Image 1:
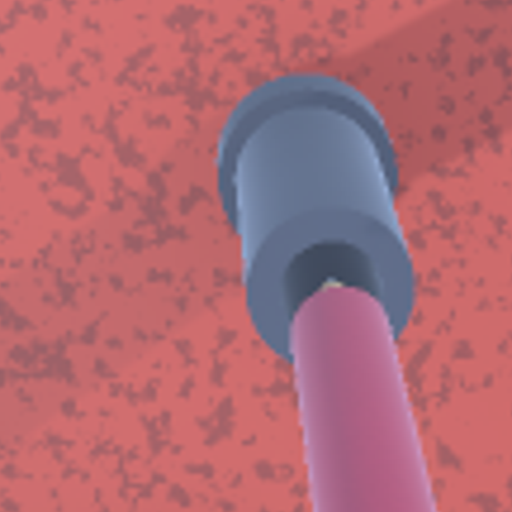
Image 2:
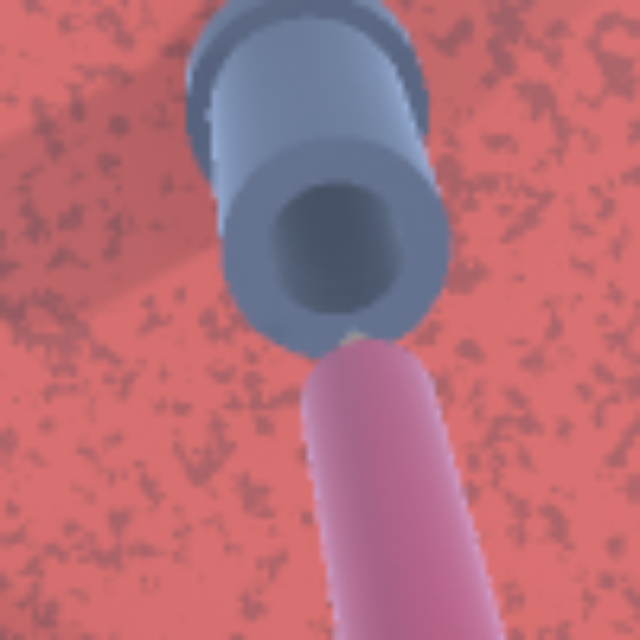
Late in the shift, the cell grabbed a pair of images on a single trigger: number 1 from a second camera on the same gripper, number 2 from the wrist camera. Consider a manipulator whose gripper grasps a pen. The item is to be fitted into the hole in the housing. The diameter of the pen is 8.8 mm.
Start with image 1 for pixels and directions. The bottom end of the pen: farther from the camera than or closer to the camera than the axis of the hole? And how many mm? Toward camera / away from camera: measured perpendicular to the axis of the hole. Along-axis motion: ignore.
closer, 3.7 mm
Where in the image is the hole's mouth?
(331, 290)
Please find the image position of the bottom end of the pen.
(330, 282)
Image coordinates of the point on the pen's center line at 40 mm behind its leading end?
(362, 448)
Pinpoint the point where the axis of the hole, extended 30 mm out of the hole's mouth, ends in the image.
(354, 403)
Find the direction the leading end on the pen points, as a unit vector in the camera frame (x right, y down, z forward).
[-0.06, -0.15, 0.99]
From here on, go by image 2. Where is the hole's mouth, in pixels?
(336, 248)
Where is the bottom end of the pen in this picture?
(352, 335)
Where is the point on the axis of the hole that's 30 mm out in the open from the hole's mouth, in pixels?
(364, 385)
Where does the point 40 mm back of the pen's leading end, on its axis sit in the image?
(401, 554)
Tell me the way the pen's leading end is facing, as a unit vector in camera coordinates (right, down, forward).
[-0.08, -0.14, 0.99]
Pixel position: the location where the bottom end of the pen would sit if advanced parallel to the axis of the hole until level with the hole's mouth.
(344, 297)
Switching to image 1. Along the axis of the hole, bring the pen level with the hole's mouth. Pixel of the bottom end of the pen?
(324, 253)
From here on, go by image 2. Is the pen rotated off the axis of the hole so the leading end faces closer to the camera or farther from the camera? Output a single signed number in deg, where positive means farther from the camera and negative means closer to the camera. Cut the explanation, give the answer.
0
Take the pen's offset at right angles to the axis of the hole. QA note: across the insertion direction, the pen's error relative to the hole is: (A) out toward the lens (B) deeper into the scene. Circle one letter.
B
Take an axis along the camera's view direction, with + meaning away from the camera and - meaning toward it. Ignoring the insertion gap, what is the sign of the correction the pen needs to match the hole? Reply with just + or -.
-
